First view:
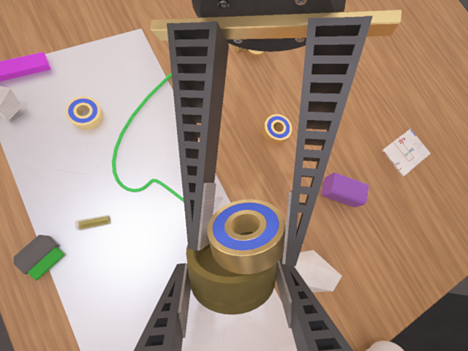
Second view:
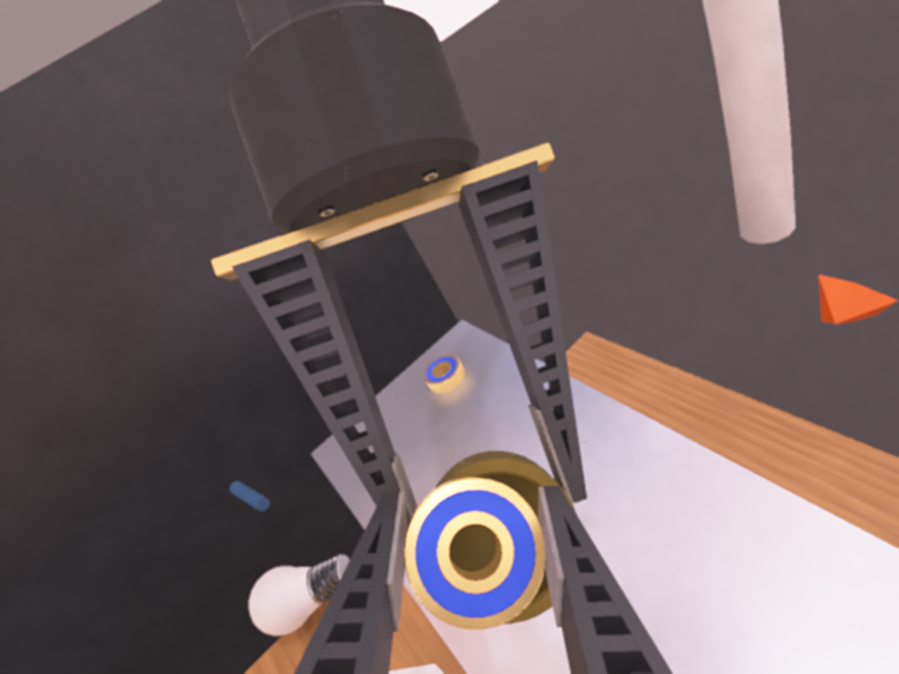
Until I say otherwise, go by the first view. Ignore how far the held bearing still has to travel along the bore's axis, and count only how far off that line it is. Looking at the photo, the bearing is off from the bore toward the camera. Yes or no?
Yes

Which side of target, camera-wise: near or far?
Near.

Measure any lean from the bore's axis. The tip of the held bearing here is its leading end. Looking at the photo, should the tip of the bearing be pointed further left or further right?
It should be pointed further left.

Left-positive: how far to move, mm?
9 mm

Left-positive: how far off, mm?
-9 mm

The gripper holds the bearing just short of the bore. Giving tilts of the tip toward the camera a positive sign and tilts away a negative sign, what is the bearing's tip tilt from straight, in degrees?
-7°
